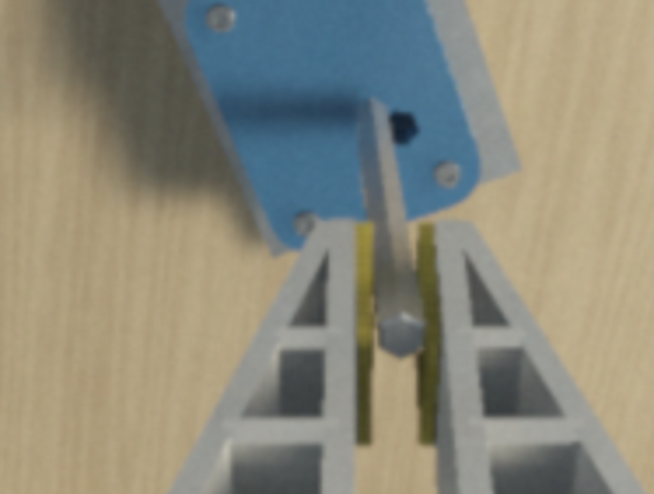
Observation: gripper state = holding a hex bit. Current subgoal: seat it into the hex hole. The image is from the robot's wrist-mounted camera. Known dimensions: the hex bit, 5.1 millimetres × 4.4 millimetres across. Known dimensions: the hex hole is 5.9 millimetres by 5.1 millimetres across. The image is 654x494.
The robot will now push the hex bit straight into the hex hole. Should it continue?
No. Roll the hex bit 20.6 degrees anticlockwise, as seen from its back end. Shift the hex bit 0.4 cm to the right and 0.3 cm away from the viewer. Then slide it straight in.
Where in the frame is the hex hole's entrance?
(400, 128)
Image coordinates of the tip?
(370, 113)
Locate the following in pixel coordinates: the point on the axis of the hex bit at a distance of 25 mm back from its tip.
(378, 171)
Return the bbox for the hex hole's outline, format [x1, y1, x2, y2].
[381, 110, 419, 145]
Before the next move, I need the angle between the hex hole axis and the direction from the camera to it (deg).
17.9
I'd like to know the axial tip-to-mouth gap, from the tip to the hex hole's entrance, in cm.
0.1
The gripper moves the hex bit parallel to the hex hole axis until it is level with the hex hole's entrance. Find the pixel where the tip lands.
(370, 111)
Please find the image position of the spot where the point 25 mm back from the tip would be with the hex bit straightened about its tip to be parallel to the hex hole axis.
(375, 171)
